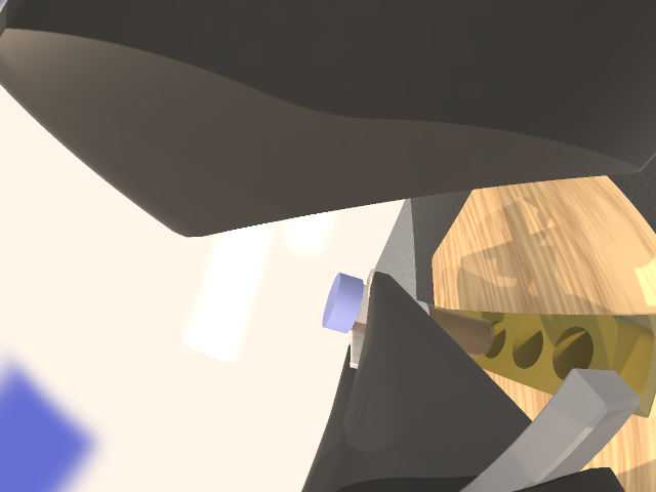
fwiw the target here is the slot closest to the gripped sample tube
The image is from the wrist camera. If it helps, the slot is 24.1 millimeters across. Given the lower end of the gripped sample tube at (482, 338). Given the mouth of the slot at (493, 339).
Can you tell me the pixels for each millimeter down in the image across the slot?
1.6
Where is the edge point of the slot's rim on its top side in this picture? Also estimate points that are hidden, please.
(497, 320)
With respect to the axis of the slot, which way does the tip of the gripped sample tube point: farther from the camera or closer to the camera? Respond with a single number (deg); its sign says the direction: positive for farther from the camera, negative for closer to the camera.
+5
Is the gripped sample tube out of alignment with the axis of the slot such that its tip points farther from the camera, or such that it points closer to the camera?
farther
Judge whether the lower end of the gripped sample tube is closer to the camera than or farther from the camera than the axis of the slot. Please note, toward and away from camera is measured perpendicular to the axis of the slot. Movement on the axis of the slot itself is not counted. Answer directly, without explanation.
closer
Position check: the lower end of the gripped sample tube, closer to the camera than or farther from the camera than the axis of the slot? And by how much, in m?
closer, 0.002 m
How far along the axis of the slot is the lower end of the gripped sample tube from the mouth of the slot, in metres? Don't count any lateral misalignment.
0.010 m
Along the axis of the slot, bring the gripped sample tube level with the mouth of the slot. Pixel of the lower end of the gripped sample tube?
(494, 341)
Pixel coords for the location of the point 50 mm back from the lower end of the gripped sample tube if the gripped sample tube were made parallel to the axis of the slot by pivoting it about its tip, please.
(408, 323)
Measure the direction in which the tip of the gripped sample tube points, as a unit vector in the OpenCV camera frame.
[0.95, 0.30, 0.07]
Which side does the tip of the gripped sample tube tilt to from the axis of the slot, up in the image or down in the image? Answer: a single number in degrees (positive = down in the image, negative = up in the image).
+1
